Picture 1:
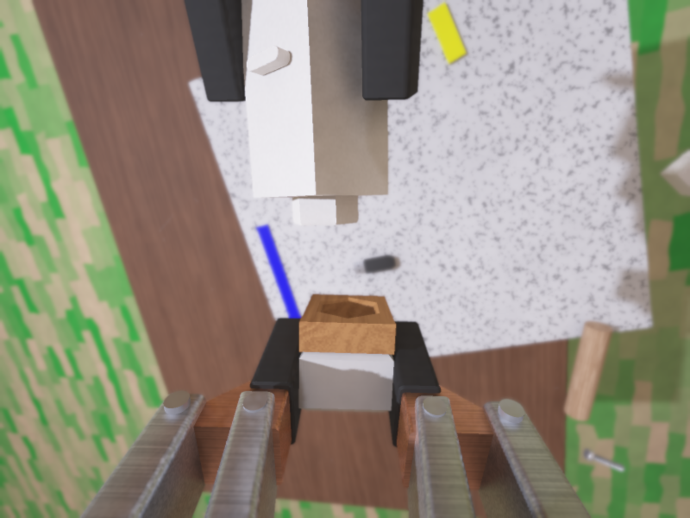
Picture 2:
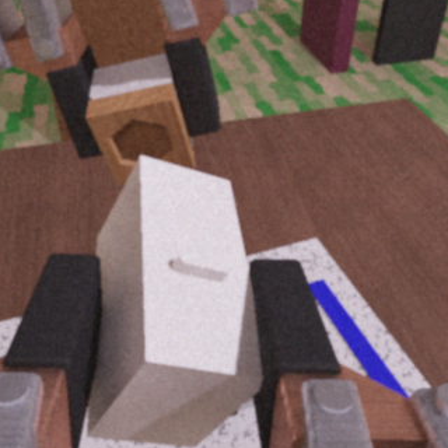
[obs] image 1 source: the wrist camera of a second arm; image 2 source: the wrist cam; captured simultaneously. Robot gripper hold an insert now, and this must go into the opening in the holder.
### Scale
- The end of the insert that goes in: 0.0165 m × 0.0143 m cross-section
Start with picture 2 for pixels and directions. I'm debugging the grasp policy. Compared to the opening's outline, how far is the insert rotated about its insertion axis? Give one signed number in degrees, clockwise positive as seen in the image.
-21°
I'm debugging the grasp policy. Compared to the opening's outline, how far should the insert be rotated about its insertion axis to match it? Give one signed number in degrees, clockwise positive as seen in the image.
21°
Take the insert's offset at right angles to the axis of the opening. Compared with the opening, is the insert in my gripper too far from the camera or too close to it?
It's too close to the camera.
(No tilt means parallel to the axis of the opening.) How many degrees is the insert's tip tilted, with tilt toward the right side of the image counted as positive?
-3°
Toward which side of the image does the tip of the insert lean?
Left
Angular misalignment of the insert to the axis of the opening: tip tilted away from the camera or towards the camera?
away
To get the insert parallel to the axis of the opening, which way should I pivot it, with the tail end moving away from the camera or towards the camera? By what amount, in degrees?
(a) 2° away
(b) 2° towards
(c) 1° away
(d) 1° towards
a
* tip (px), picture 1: x=325, y=223
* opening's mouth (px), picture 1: x=348, y=306
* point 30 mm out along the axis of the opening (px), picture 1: x=351, y=195
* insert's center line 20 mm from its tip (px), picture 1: x=322, y=138
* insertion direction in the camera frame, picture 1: [-0.03, 0.99, 0.16]
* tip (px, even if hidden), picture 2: x=159, y=189
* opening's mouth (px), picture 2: x=142, y=145
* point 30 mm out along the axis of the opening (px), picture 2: x=139, y=233
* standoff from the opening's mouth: 22.8 mm
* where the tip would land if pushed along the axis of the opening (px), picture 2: x=160, y=126
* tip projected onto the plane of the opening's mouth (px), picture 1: x=323, y=312
